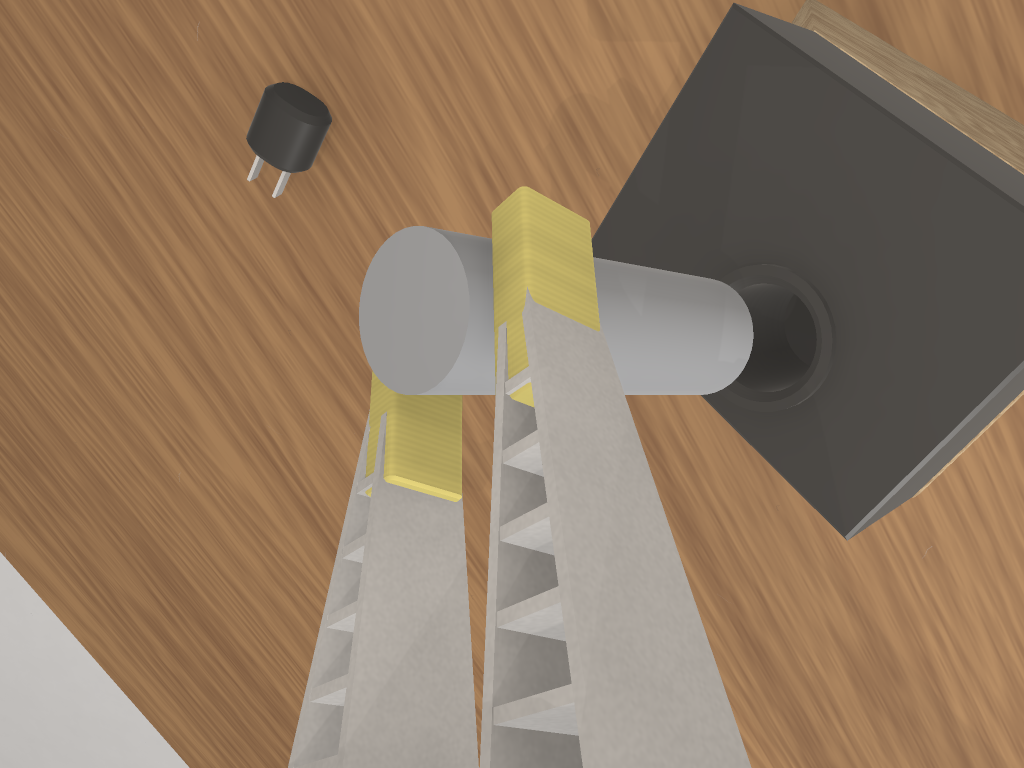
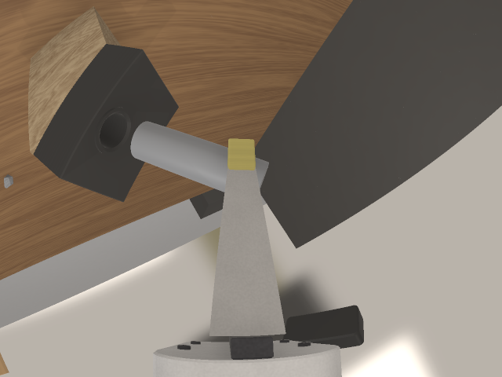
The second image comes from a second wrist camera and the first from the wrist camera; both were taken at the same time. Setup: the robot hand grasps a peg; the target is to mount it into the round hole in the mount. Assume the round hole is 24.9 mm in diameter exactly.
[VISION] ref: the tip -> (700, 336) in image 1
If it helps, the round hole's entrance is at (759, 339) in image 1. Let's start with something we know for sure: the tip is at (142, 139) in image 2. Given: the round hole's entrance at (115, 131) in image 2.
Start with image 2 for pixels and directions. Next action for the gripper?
Tilt the peg's back end 5° toward the bottom of the picture and 7° to the near side, pivoting on its tip. Shift the peg 2.8 mm toward the bottom of the picture and 1.6 mm to the near side. Then guide it straight in.
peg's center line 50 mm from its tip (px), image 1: (541, 322)
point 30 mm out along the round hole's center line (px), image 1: (690, 353)
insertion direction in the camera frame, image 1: [0.67, -0.13, 0.73]
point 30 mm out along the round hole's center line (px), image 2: (146, 146)
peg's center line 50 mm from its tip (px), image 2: (214, 165)
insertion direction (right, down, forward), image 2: [-0.89, -0.42, 0.18]
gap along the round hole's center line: 23.4 mm
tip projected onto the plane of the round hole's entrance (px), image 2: (118, 128)
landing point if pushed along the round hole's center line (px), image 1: (753, 326)
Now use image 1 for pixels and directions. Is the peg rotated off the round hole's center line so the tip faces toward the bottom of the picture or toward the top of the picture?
down
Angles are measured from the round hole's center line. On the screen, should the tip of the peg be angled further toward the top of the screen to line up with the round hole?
Yes
